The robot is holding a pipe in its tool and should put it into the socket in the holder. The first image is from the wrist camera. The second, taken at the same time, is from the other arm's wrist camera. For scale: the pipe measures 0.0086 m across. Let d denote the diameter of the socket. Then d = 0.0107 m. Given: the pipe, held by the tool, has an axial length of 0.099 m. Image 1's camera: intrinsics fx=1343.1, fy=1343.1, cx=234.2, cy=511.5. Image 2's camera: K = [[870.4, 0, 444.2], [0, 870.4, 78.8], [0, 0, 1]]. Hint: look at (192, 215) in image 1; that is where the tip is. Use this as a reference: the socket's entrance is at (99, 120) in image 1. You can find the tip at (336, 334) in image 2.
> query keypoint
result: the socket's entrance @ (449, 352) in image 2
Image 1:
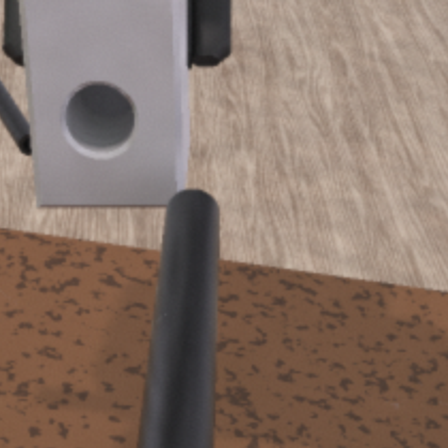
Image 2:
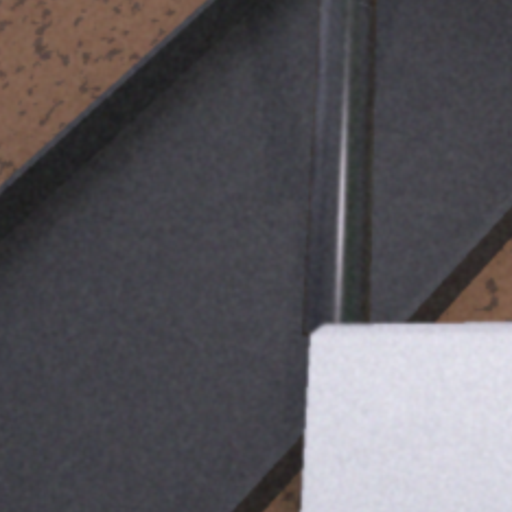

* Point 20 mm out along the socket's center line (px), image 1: (87, 166)
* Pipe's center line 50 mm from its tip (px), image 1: (182, 356)
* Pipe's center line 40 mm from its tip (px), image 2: (346, 50)
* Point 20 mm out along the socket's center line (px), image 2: (446, 180)
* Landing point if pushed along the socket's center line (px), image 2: (334, 370)
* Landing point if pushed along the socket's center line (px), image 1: (193, 204)

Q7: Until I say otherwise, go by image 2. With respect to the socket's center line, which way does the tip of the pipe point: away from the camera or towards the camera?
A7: Away

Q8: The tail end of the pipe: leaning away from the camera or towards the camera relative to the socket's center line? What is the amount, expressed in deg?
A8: Towards, 2°

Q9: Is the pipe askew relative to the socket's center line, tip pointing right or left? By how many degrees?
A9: 0°

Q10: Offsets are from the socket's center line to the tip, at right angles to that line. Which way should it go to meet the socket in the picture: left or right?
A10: Right

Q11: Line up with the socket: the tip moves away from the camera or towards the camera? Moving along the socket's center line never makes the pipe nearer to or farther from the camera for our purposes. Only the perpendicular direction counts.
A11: Towards

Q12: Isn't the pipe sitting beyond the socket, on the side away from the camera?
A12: Yes
